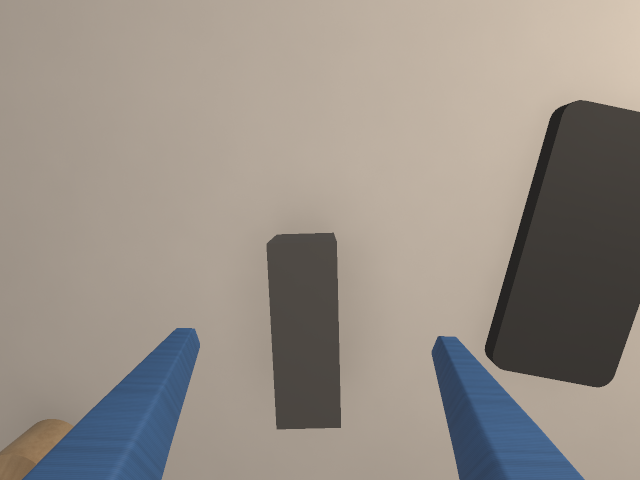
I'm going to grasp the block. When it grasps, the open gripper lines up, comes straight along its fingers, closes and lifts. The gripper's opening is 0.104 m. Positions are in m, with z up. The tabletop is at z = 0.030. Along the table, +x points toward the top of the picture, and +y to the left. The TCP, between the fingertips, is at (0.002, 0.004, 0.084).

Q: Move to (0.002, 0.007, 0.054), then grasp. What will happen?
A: It's held firmly, and lifts cleanly.

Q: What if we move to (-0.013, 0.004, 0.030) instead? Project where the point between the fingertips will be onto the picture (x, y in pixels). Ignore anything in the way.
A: (317, 323)

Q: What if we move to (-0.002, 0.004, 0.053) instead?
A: (317, 320)

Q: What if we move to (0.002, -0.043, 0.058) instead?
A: (406, 317)

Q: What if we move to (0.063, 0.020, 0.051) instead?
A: (285, 199)

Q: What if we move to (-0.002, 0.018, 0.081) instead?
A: (284, 344)

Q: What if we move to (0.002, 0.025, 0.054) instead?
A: (276, 314)

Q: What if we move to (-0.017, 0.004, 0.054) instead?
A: (317, 348)

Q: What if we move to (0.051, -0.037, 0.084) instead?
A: (414, 229)
